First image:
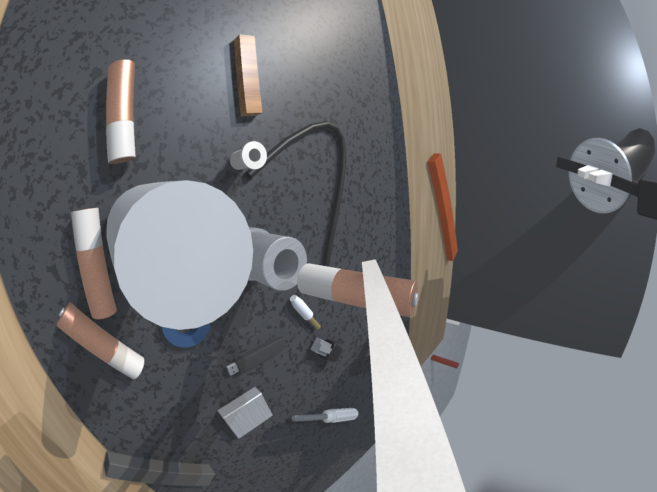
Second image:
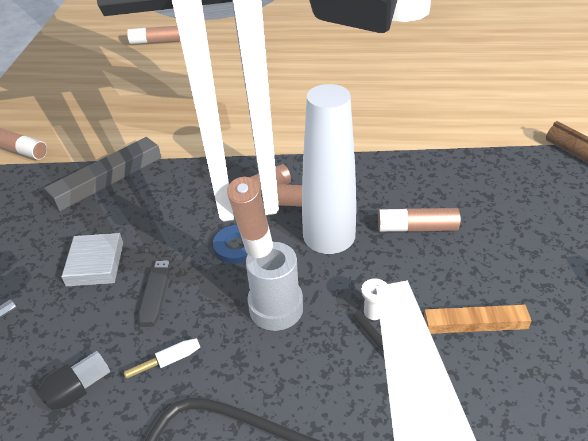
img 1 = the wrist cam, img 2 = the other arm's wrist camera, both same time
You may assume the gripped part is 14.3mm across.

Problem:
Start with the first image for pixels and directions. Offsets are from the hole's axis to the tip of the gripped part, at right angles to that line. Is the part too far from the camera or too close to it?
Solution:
Too far from the camera, by 4.2 mm.
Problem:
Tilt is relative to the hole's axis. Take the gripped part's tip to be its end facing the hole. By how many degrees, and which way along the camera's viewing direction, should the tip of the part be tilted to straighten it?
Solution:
13° away from the camera
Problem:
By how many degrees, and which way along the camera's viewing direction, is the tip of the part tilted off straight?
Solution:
13° toward the camera
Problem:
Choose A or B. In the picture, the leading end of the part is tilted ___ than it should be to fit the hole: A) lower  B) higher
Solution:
A
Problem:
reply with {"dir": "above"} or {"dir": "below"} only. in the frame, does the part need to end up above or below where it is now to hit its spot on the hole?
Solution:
{"dir": "above"}
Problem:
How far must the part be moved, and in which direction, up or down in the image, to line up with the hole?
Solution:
3.5 mm up
